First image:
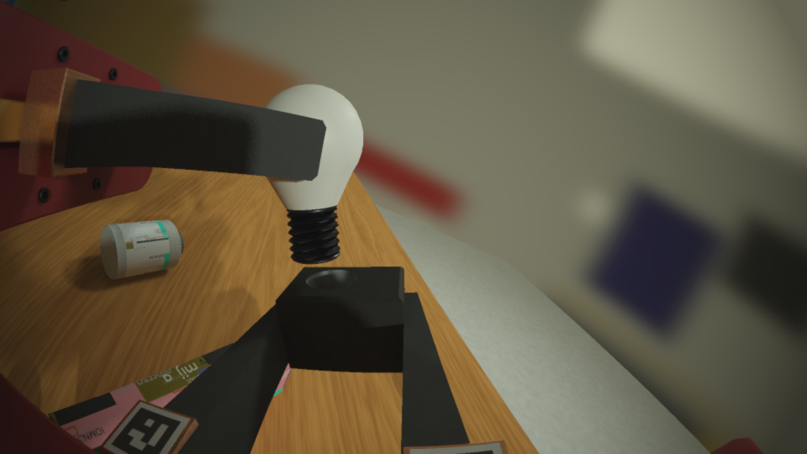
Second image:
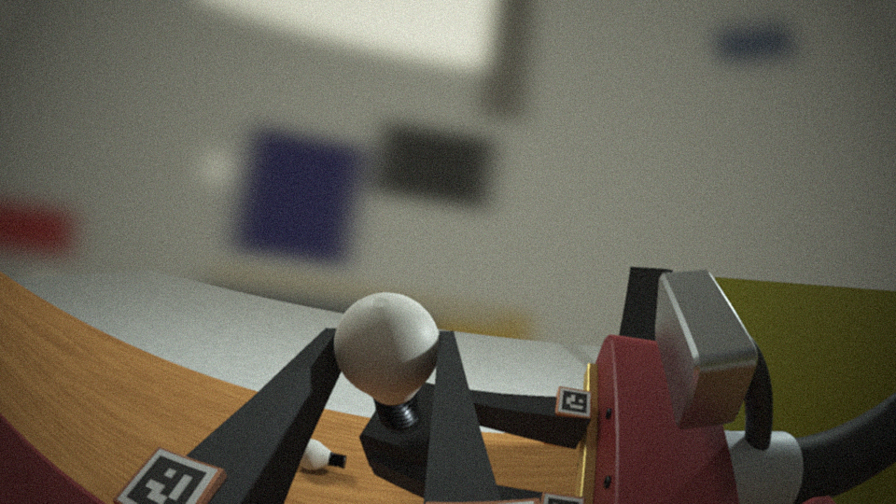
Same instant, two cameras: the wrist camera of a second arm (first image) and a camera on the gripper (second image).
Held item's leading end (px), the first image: (315, 256)
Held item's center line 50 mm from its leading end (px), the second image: (382, 315)
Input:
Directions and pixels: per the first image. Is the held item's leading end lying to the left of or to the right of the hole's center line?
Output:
Left
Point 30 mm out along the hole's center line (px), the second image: (394, 369)
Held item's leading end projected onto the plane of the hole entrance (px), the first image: (318, 280)
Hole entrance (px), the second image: (402, 418)
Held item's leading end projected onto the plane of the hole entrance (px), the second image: (400, 426)
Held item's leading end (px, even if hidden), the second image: (398, 414)
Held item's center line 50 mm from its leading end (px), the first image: (307, 101)
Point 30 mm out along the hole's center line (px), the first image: (324, 190)
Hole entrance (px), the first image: (331, 279)
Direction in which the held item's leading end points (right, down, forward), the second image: [0.01, 0.89, 0.45]
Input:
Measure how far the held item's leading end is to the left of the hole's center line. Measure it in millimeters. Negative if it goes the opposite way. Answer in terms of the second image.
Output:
1.3
